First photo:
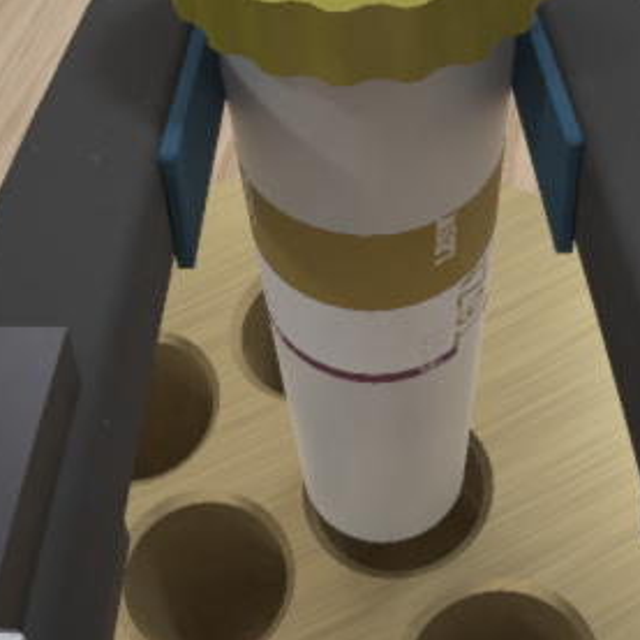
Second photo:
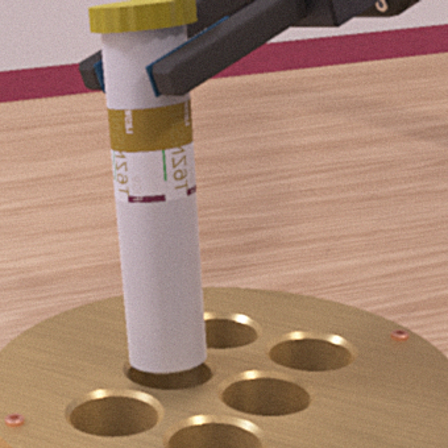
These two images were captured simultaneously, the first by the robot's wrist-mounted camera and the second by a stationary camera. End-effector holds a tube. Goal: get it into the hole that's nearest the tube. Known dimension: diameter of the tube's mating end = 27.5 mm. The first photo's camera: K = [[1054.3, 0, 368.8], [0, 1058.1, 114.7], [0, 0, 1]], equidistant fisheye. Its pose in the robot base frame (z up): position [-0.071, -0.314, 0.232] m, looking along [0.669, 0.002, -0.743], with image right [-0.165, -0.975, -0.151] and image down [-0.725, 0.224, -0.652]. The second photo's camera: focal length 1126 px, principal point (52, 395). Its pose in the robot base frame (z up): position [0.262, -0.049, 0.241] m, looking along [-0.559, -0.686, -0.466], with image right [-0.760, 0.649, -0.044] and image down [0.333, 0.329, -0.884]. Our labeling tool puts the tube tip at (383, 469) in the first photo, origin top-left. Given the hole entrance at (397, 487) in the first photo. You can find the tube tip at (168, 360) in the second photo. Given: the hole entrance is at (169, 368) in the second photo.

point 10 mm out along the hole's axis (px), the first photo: (389, 466)
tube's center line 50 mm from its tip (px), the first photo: (377, 326)
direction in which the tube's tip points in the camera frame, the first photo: [0.03, 0.66, 0.75]
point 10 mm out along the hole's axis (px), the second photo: (169, 343)
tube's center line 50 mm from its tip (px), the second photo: (157, 224)
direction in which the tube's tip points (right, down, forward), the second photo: [0.11, 0.92, 0.37]
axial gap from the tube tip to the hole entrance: 0.0043 m
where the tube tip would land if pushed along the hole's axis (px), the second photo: (168, 371)
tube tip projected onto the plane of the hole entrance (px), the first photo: (386, 478)
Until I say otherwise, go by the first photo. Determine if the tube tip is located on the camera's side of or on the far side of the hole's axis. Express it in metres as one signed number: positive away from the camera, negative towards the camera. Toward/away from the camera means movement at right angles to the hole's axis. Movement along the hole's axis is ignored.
0.0024
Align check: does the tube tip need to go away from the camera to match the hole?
no
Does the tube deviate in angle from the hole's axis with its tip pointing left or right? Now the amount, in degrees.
left, 7°
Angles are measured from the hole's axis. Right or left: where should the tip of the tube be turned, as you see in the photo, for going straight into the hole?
right
